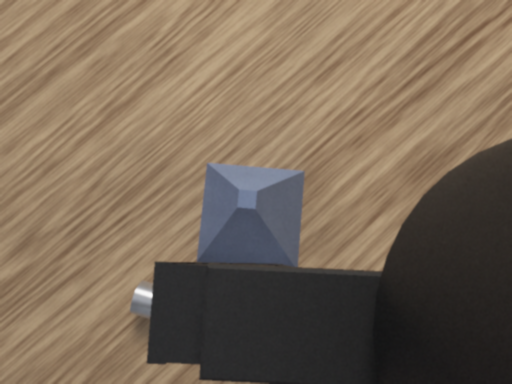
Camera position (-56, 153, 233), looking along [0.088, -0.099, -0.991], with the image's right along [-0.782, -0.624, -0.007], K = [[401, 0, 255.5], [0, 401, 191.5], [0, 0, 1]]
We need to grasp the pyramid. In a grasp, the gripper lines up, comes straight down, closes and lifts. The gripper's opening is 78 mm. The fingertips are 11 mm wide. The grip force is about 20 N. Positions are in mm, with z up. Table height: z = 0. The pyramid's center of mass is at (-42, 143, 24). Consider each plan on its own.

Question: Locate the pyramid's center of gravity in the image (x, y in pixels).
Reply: (250, 212)

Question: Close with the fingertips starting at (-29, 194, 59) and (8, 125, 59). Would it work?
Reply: No.

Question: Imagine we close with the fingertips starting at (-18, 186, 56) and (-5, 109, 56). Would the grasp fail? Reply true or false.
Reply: true
